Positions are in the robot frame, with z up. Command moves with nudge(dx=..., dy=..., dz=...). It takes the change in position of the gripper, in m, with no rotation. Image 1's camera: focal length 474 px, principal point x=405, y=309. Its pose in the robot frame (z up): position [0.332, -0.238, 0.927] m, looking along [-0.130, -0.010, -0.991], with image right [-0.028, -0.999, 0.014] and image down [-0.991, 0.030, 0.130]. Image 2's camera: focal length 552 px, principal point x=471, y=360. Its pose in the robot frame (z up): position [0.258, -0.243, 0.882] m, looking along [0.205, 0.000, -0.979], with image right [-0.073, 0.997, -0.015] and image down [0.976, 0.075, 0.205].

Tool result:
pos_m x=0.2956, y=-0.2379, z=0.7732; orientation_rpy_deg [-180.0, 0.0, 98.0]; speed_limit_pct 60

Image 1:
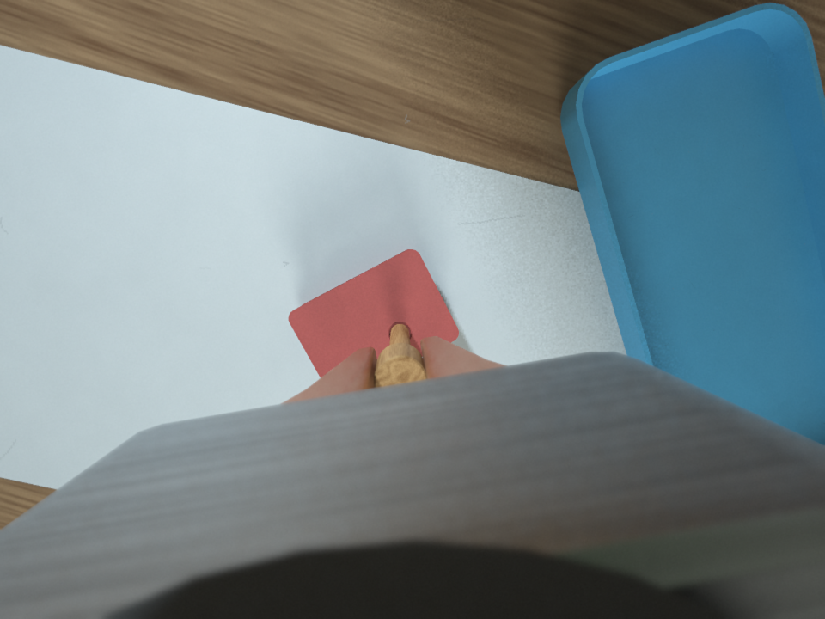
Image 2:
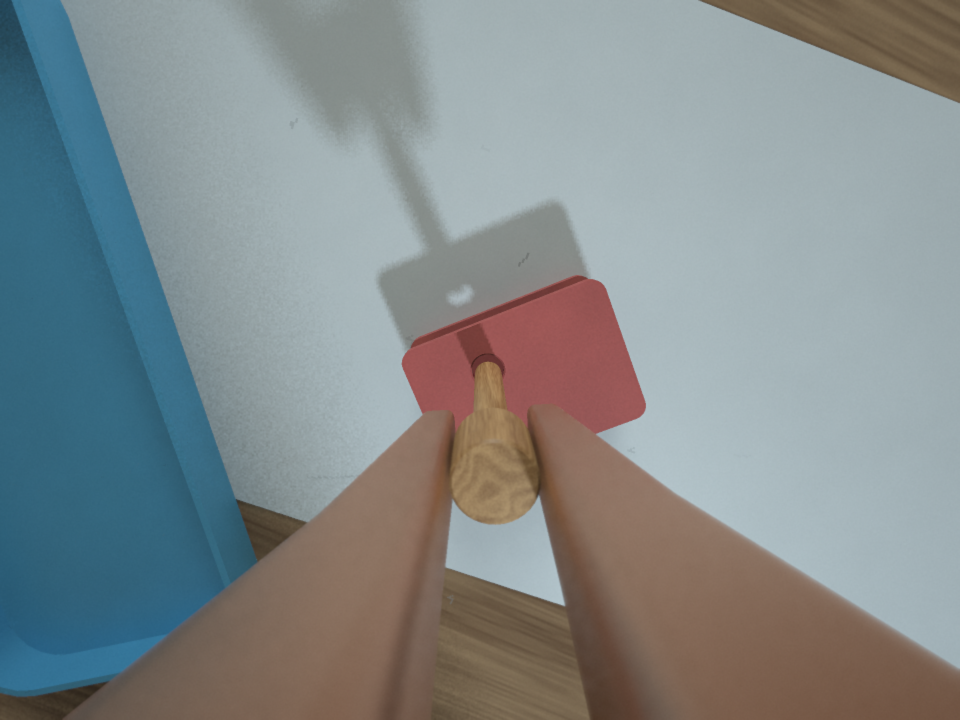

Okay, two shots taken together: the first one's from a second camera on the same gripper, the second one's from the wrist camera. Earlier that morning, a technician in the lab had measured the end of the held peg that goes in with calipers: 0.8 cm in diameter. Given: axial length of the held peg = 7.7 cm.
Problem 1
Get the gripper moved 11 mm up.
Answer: nudge(dx=0.0000, dy=0.0000, dz=0.0110)

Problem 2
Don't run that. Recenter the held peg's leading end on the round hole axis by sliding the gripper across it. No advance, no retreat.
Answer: nudge(dx=-0.0007, dy=-0.0001, dz=0.0000)
